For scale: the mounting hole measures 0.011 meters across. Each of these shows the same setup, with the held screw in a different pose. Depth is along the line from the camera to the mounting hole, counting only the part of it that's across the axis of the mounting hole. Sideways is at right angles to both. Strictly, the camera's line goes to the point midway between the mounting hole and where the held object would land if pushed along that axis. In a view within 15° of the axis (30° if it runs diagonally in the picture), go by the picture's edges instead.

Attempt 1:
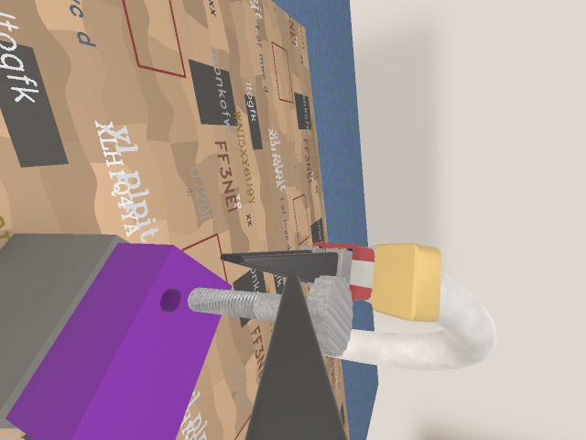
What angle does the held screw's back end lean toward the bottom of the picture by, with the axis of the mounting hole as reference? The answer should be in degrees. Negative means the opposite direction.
-2
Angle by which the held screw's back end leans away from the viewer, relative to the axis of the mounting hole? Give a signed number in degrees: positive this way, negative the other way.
-3
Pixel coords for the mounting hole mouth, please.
[171, 300]
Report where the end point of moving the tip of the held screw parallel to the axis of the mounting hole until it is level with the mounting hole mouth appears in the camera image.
[173, 295]

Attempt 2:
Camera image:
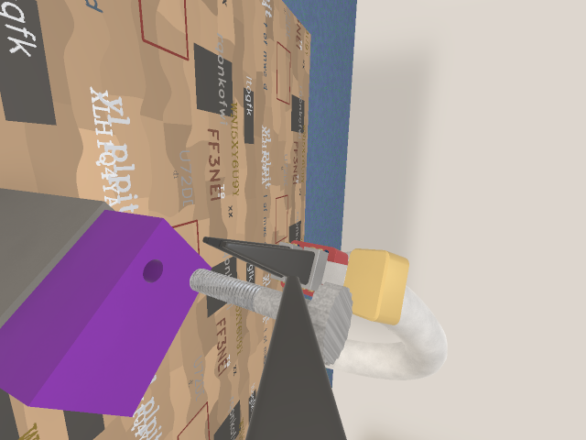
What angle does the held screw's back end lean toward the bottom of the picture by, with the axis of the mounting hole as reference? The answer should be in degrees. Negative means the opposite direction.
+3
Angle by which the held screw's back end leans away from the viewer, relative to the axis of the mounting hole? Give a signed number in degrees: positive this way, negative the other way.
-8
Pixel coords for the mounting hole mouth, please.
[153, 271]
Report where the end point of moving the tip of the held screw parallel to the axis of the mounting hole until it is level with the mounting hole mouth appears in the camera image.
[156, 269]

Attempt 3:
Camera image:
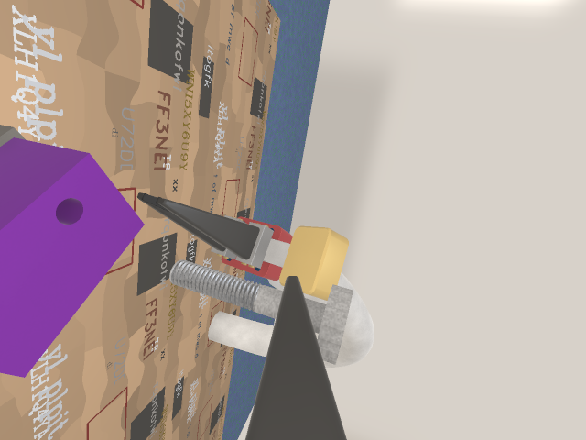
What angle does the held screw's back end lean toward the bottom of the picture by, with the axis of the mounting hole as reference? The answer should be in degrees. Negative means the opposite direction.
+1
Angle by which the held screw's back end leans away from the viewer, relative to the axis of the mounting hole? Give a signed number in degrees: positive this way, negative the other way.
-1
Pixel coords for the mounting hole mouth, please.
[70, 211]
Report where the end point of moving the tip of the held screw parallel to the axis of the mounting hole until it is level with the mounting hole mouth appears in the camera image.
[77, 242]

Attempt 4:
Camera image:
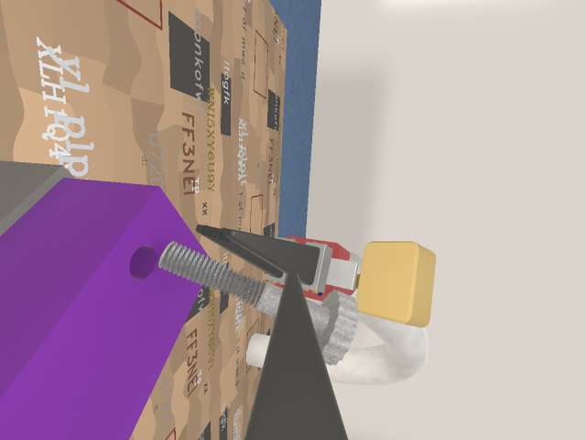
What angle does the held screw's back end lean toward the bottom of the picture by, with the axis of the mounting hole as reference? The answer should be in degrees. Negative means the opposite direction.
+14
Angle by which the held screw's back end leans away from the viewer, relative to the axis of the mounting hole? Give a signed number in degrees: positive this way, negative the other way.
+23
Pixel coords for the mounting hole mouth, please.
[143, 262]
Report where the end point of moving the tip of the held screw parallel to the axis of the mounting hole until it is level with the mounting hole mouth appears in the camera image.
[158, 252]

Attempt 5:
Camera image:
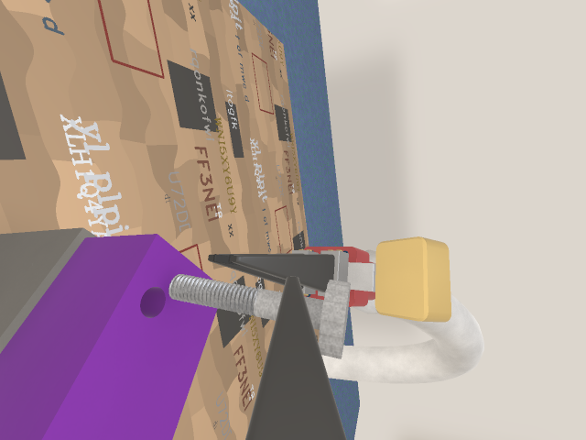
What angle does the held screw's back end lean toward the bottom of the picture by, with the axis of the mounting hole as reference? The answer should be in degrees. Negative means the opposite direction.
+7
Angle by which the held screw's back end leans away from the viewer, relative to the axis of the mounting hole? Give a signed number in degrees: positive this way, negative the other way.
+10
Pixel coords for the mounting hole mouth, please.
[153, 302]
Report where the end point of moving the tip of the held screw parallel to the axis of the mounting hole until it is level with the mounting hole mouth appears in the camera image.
[171, 286]

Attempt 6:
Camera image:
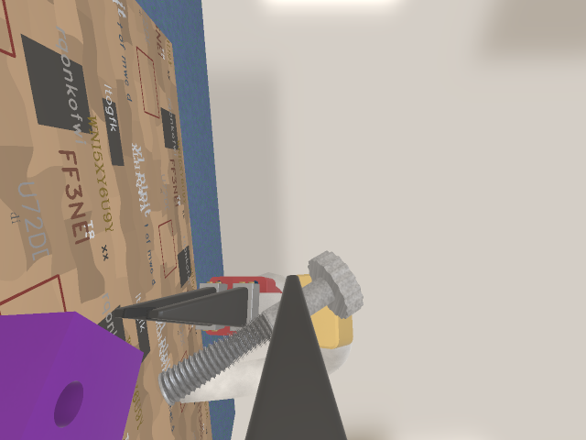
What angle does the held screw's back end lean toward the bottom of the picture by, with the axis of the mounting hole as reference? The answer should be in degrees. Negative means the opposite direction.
-28
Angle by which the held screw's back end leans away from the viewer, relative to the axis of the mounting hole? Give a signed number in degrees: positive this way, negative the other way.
+3
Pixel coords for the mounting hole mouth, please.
[69, 403]
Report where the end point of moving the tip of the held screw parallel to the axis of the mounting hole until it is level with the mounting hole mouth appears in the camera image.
[74, 395]

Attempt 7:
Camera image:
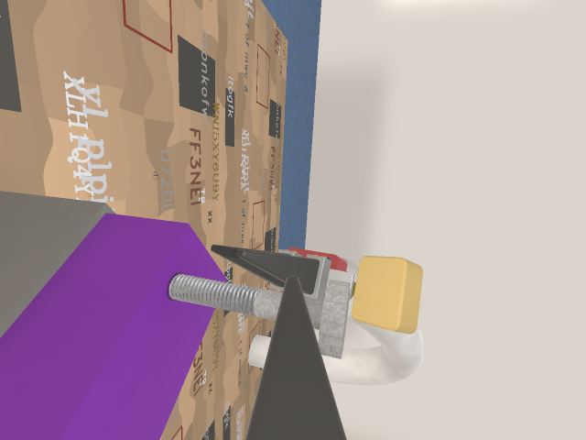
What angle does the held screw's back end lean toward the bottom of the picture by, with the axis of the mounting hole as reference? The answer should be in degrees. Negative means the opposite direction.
0
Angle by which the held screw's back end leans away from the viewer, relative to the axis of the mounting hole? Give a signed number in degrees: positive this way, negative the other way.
0
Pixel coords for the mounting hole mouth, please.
[176, 286]
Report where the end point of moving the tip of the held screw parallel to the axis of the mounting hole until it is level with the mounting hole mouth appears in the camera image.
[176, 286]

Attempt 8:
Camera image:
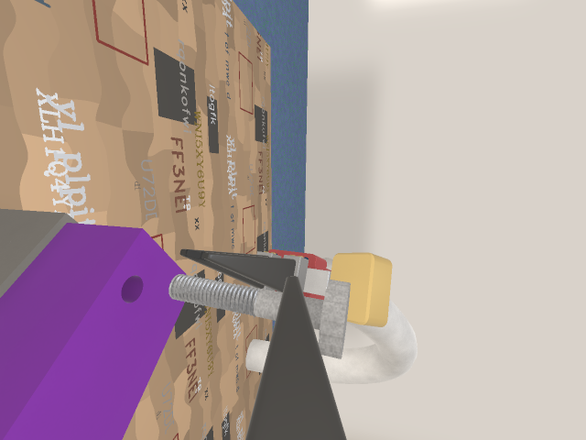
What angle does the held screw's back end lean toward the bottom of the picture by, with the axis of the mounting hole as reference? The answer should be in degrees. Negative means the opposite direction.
+3
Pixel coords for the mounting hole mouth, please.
[132, 289]
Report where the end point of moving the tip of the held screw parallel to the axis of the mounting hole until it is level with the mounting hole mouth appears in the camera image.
[134, 280]
